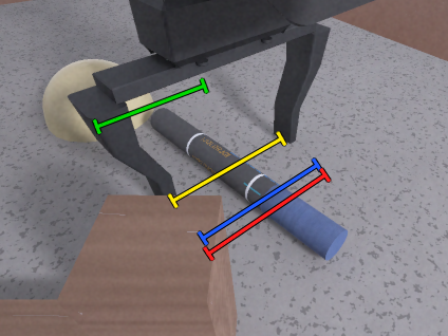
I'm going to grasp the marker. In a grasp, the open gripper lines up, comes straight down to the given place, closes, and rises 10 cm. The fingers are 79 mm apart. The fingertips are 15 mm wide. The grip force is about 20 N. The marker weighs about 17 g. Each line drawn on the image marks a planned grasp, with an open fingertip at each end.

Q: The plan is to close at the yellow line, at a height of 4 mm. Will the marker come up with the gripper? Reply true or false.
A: true
